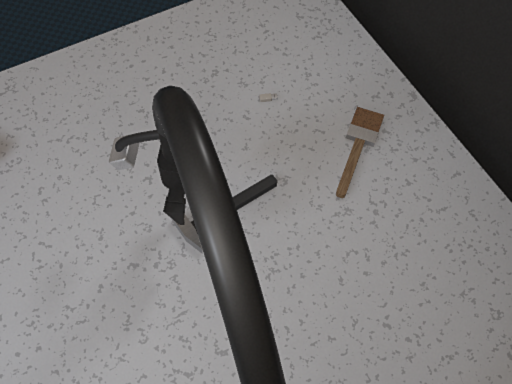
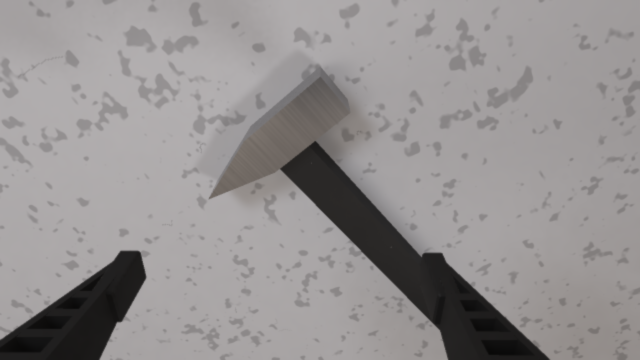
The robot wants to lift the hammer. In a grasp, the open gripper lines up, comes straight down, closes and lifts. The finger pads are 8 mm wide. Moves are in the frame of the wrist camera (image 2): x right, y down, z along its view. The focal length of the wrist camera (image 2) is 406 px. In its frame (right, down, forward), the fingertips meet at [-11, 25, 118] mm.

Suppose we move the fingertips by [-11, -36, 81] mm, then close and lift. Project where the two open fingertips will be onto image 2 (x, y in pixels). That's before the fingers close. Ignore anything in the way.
[192, 156] and [355, 158]

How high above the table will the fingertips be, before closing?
17 mm

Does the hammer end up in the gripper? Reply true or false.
true

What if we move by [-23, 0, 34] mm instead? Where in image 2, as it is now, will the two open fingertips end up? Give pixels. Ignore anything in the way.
[122, 245] and [336, 246]

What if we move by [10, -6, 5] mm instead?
[183, 241] and [447, 243]

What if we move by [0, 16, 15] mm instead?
[164, 304] and [408, 305]
